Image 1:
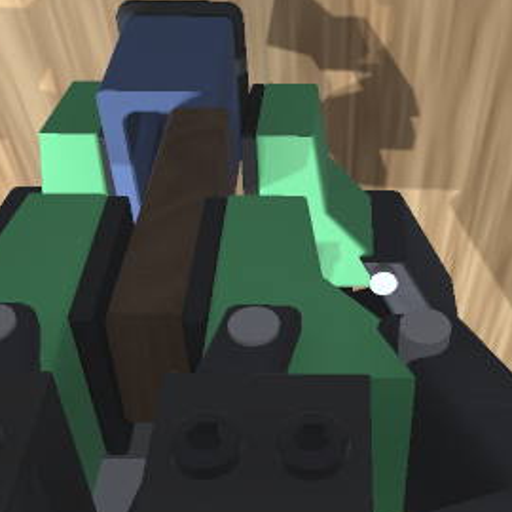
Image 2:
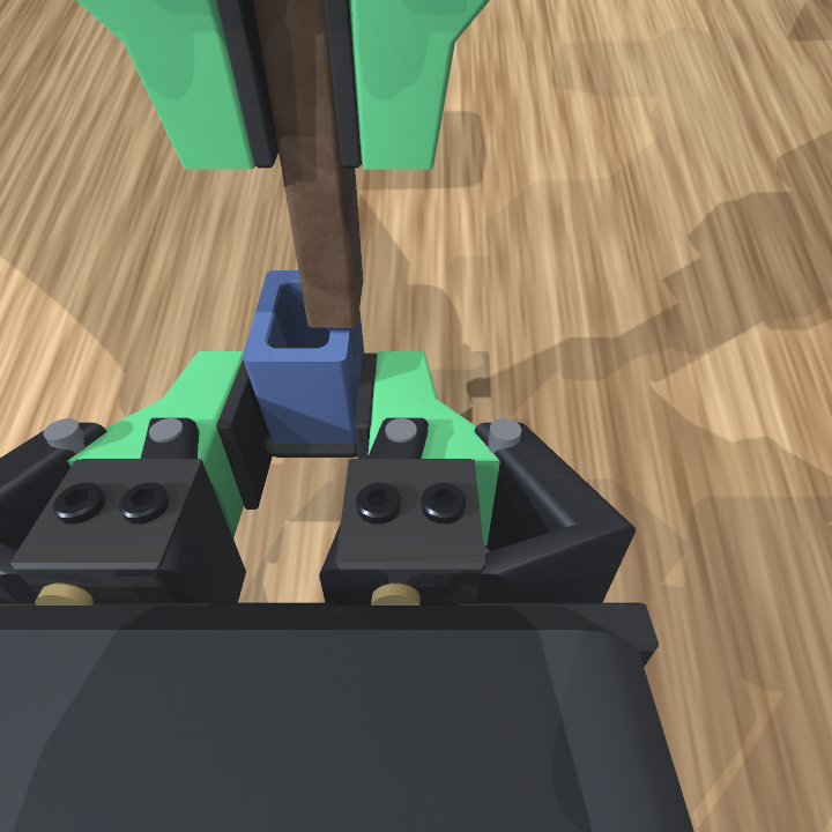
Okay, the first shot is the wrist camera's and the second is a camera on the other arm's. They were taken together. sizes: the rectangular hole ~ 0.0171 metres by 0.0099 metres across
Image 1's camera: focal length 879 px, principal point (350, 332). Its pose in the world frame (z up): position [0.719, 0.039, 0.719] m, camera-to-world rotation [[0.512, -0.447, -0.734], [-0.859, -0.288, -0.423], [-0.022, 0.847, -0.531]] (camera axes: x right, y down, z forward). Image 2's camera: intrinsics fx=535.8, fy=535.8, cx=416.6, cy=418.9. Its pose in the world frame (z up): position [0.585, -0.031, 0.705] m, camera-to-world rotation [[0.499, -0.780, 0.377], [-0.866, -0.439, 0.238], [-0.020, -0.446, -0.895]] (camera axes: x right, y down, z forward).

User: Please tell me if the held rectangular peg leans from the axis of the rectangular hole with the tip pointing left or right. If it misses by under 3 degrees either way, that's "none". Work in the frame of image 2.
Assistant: none
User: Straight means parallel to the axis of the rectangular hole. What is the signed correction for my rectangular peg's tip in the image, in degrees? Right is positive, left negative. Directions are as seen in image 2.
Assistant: 1.6°
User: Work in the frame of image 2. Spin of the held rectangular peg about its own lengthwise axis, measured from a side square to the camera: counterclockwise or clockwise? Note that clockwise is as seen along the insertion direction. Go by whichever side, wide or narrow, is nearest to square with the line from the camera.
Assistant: Clockwise
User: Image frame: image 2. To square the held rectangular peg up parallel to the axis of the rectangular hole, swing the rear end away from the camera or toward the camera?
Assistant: Toward
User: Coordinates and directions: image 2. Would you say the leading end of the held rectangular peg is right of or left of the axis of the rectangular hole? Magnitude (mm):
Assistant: Right, 6 mm
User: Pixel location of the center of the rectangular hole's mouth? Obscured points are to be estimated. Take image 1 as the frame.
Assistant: (167, 165)
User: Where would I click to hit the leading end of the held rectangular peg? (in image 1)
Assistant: (204, 157)
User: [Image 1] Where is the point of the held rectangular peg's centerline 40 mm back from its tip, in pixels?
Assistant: (160, 346)
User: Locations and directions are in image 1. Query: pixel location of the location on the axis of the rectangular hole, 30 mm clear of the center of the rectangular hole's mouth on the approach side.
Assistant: (130, 312)
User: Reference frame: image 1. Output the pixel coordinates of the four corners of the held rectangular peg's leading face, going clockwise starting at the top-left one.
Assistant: (168, 107), (228, 107), (236, 204), (181, 204)
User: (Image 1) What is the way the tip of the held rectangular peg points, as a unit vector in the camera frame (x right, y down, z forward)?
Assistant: [-0.01, -0.65, 0.76]
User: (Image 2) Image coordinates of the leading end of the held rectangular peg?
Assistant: (336, 300)
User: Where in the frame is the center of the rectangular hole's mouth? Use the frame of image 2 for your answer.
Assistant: (303, 312)
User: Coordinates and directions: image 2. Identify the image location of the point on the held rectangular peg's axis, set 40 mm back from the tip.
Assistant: (302, 7)
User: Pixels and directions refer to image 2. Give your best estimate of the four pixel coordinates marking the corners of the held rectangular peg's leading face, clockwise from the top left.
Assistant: (318, 276), (363, 276), (357, 328), (306, 327)
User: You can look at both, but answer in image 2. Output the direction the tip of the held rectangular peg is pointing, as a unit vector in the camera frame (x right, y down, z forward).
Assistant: [-0.01, 0.69, 0.72]
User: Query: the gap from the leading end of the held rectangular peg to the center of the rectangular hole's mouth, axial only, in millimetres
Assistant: 1 mm
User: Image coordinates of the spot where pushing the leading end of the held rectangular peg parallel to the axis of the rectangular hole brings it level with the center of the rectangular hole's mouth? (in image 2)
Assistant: (337, 304)
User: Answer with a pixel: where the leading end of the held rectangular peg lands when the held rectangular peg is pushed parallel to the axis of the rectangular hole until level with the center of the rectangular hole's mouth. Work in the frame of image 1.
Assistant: (205, 154)
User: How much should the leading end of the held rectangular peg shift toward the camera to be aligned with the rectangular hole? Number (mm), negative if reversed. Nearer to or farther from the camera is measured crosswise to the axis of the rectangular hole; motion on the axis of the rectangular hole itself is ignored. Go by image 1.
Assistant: -3
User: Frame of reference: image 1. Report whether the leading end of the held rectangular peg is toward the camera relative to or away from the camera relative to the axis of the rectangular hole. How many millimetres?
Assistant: Toward, 3 mm
